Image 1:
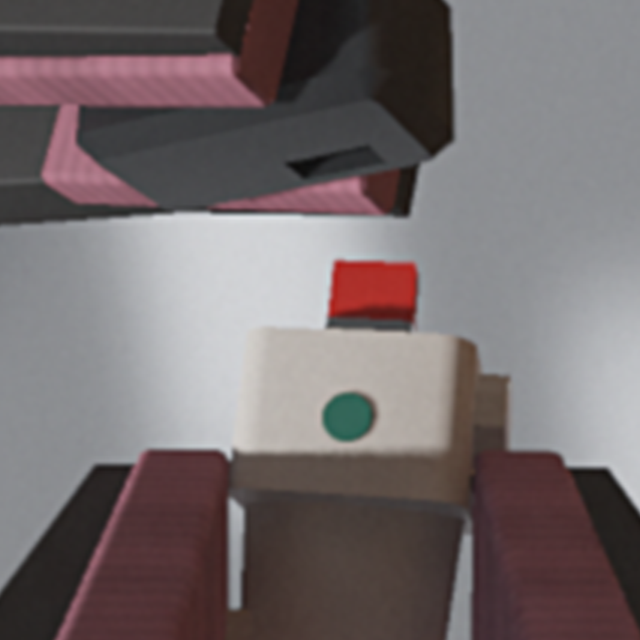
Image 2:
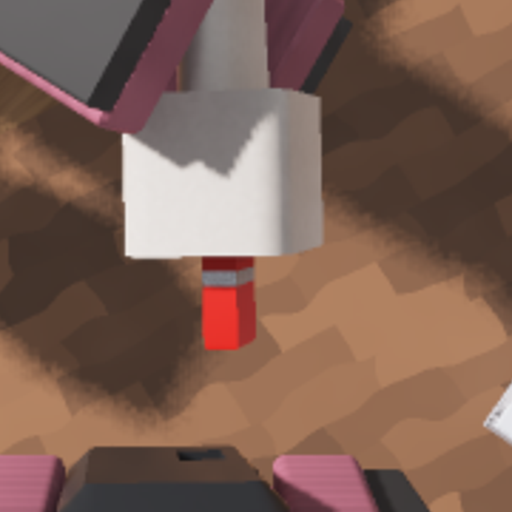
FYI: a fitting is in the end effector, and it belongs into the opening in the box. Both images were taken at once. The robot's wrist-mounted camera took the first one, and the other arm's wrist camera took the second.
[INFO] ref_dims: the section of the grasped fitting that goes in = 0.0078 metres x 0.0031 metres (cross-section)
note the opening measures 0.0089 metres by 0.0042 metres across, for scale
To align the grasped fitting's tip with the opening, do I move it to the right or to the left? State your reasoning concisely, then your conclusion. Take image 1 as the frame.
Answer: Leading end at (376, 266), opening at (335, 162)
Gap along the axis ≈ 9.9 mm
Pushed straight in, it lands at (376, 170)
Its miss has a component of 41.2 px to the right
Scale that way ≈ 10.56 px/mm
Offset = 41.2 / 10.56 = 3.9 mm
Answer: left
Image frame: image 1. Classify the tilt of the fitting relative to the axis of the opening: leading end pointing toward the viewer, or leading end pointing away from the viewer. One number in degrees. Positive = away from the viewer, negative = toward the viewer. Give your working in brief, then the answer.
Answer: Leading end at (376, 266)
30 mm back along its center line: (345, 595)
If it were straight, that would be at (377, 595)
The difference has a component of 1.4 px away from the viewer
At about 2.01 px/mm, that's 1.4 / 2.01 = 0.7 mm
Its tail end leans asin(0.7 / 30) = 1° that way, so its leading end points toward the viewer
Answer: -1
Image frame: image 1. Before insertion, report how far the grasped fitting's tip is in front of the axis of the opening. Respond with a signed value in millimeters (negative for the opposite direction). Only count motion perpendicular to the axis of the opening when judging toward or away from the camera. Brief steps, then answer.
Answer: Image 1: leading end at (376, 266), opening at (335, 162)
Image 2: leading end at (230, 344), opening at (200, 454)
Let g be the gap along the axis, d the offset away from image 1's camera, and s the offset to the right in image 1
s ≈ 3.9 mm
In image 1 it looks 9.6 mm out along the axis: 0.9 g + 0.43 d - 0.01 s = 9.6
In image 2 it looks 2.9 mm across the axis (right is positive): 0.92 d + 0.39 s = 2.9
Solving: g = 10.0 mm, d = 1.5 mm
Answer: -1.5
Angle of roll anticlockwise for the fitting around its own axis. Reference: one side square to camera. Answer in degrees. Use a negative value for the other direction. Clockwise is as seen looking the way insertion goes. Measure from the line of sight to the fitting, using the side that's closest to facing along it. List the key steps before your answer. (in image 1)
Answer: Across its leading end, its midline runs from (335, 264) to (418, 267)
Square to the camera, that would run from (334, 262) to (418, 270)
So it's rolled about 9° anticlockwise
Answer: 9
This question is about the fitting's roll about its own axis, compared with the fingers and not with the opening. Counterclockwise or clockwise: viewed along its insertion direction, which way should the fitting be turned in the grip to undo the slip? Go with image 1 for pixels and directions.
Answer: It should be turned clockwise in the grip.
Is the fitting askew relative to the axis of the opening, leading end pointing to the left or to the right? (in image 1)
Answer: right
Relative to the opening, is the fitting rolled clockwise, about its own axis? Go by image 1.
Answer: yes
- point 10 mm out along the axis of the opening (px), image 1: (334, 261)
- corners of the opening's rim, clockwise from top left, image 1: (283, 163), (368, 145), (387, 162), (304, 179)
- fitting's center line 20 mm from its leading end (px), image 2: (225, 129)
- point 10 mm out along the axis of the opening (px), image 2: (199, 344)
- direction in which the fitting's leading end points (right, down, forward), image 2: [0.02, 1.00, 0.03]
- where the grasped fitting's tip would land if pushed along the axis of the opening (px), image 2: (232, 451)
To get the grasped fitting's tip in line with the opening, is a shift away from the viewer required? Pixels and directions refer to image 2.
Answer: no
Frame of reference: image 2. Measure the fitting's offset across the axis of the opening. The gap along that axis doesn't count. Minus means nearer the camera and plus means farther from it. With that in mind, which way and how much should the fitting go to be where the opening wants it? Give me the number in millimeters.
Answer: -3.0 mm
